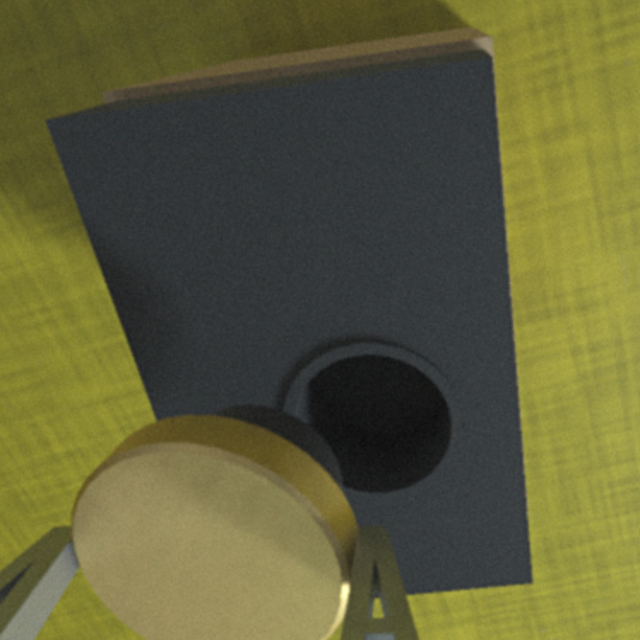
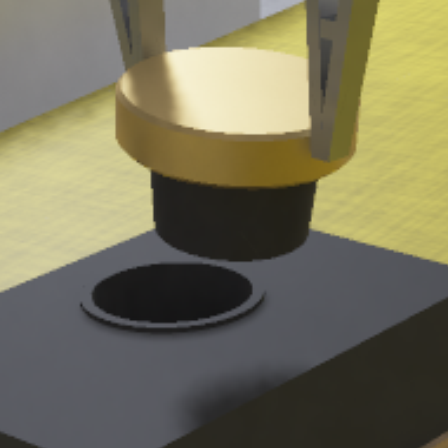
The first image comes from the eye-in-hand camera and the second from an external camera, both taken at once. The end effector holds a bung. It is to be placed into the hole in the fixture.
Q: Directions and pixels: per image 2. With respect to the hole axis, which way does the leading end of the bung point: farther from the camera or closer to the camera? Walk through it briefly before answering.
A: If it were straight, the bung would be seen about 70° from end-on
It's seen about 65° from end-on
Its rear end leans 70 - 65 = 5° closer to the camera, so its leading end points farther from the camera
=> farther
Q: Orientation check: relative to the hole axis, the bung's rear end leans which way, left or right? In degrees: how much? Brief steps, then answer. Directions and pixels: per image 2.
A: Leading end at (231, 227)
20 mm back along its center line: (236, 131)
If it were straight, that would be at (227, 128)
The difference has a component of 8.4 px right
At about 5.13 px/mm, that's 8.4 / 5.13 = 1.6 mm
Its rear end leans asin(1.6 / 20) = 5° that way, so its leading end points left
=> right, 5°
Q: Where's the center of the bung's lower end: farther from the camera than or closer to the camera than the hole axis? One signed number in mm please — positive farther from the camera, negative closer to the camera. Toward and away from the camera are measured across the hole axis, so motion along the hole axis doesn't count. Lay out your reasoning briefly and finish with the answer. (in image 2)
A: Image 2: leading end at (231, 227), hole at (172, 291)
Image 1: leading end at (264, 475), hole at (373, 427)
Let g be the gap along the axis, d the offset away from image 2's camera, and s the offset to the right in image 2
s ≈ 12.9 mm
In image 2 it looks 12.1 mm out along the axis: 0.93 g + 0.37 d - 0.01 s = 12.1
In image 1 it looks -19.6 mm across the axis (right is positive): 0.87 d - 0.49 s = -19.6
Solving: g = 19.2 mm, d = -15.3 mm
=> -15.3
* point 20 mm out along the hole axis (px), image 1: (365, 477)
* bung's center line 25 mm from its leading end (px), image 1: (215, 556)
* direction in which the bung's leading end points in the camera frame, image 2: [-0.06, 0.80, 0.60]
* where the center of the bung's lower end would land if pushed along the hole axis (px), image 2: (234, 316)
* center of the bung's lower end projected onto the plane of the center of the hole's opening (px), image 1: (282, 427)
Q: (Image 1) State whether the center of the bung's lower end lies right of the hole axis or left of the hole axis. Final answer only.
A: left
